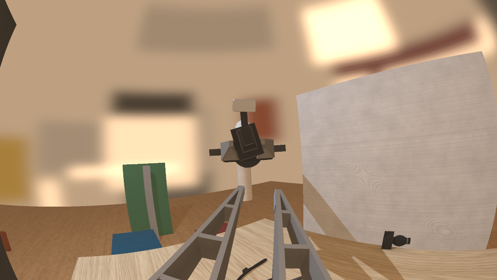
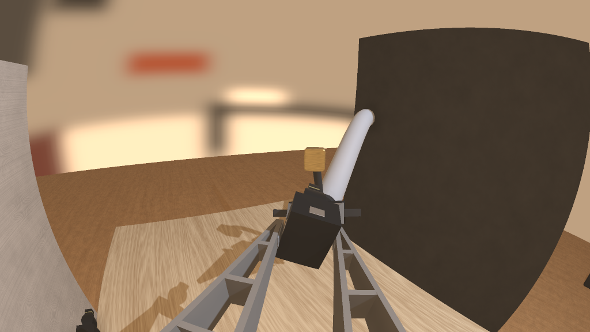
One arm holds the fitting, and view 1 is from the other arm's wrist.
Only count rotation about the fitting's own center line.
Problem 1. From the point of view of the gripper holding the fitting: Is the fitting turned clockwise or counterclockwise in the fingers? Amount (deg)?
Clockwise, 14°
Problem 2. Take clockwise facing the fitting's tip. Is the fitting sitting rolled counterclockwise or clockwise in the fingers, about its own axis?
Counterclockwise
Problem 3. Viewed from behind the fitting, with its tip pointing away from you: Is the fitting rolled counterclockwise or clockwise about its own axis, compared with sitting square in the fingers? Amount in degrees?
Clockwise, 14°
